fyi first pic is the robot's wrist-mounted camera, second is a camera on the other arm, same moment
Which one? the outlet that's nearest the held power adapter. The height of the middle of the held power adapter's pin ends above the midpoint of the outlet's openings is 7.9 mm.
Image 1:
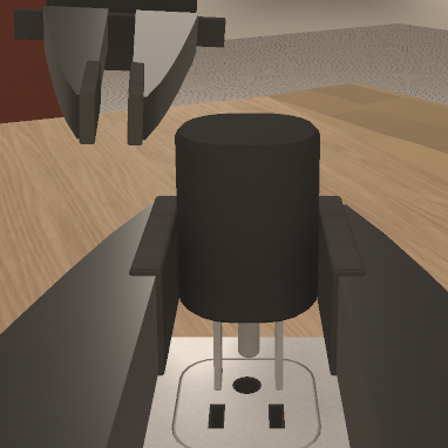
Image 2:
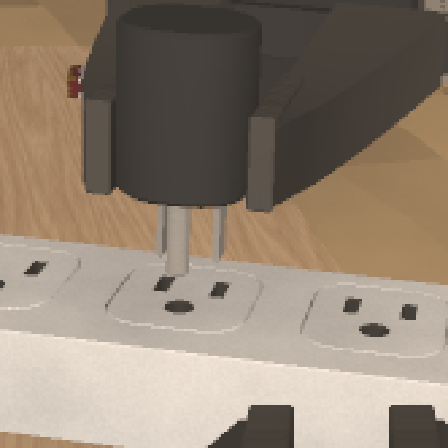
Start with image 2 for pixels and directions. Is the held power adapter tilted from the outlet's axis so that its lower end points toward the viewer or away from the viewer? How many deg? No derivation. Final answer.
0°
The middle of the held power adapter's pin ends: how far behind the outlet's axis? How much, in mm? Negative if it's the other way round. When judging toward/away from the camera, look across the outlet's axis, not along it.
0
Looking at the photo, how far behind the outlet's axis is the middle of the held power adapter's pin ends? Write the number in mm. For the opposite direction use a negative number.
0
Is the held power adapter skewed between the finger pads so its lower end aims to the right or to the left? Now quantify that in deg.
0°
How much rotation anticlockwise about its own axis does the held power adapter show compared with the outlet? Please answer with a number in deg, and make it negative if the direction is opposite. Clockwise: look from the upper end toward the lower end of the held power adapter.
0
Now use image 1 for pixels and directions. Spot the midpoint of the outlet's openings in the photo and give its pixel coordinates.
(246, 401)
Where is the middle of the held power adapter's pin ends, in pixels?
(248, 368)
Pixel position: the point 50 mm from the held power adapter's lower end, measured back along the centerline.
(247, 146)
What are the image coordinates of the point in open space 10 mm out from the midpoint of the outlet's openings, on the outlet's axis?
(246, 360)
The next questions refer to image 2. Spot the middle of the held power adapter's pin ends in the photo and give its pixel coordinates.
(184, 263)
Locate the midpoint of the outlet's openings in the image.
(186, 295)
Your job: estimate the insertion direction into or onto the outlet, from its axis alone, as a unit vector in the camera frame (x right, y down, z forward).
[-0.06, 0.93, 0.37]
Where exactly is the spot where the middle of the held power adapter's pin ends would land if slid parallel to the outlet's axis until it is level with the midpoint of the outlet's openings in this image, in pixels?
(183, 296)
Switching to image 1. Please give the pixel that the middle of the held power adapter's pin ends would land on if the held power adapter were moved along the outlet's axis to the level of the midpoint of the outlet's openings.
(248, 400)
